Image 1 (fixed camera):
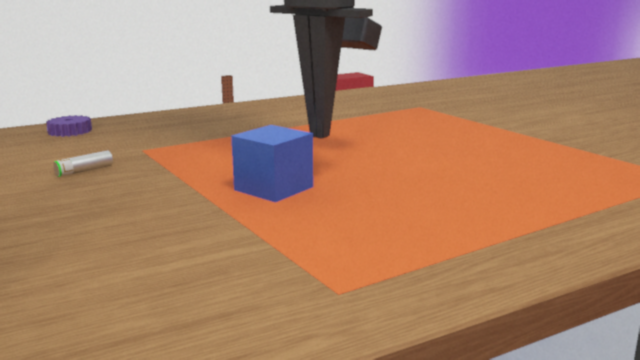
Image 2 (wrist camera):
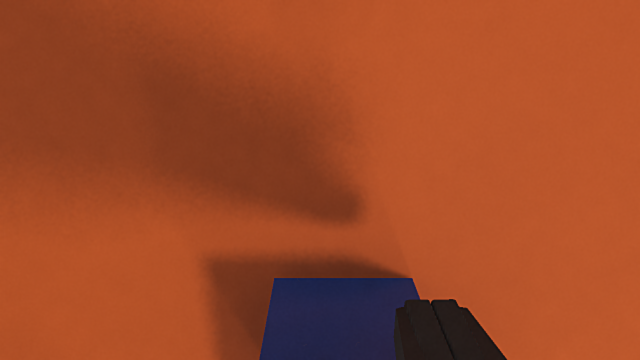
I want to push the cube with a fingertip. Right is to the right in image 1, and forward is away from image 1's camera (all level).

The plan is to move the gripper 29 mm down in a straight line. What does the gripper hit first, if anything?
Nothing
